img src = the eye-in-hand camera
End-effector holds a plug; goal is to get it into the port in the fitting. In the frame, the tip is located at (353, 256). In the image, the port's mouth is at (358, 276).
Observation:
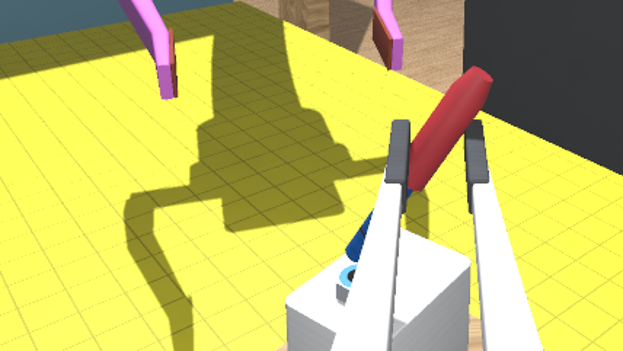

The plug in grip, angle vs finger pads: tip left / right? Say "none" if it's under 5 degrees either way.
Left
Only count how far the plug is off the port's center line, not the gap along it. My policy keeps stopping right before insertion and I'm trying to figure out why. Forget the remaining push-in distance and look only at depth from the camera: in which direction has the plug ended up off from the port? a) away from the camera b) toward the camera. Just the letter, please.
b
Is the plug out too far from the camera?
No
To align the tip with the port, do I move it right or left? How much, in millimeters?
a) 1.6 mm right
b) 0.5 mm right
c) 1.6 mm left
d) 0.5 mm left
a
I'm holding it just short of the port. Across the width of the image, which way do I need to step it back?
To the right.
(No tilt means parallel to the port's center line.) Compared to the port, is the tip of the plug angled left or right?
Left.
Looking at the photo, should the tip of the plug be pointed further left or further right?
It should be pointed further right.
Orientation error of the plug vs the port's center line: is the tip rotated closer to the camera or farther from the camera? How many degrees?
Farther, 5 degrees
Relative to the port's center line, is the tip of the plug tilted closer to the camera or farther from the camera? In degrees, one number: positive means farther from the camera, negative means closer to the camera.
5
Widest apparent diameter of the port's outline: 24 px
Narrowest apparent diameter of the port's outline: 15 px
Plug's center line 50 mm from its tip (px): (448, 122)
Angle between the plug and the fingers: 91 degrees
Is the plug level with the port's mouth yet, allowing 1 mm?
No
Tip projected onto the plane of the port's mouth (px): (353, 281)
